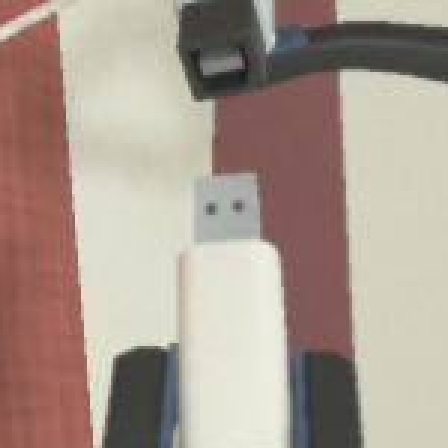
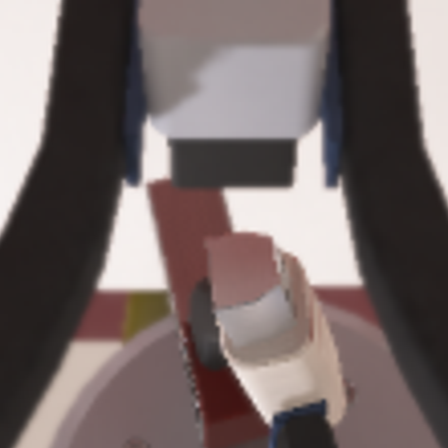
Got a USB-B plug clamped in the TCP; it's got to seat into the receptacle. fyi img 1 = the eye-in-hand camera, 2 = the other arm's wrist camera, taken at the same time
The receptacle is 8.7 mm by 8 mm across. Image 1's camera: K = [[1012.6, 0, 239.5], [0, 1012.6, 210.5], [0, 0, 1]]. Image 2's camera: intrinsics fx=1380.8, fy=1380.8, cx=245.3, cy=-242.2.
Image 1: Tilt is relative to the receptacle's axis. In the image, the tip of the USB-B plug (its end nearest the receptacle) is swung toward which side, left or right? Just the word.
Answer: left

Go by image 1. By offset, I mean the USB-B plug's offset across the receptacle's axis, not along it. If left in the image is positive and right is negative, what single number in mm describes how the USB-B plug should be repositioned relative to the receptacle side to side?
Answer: +1.6 mm

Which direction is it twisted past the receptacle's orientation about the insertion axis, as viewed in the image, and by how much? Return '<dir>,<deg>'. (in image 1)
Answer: clockwise,8

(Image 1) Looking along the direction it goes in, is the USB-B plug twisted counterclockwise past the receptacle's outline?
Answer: No.

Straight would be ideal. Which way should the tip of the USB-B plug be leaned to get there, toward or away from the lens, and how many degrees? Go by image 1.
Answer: Away from the lens, 11°

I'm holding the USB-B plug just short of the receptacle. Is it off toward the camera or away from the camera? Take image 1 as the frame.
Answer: It's off away from the camera.
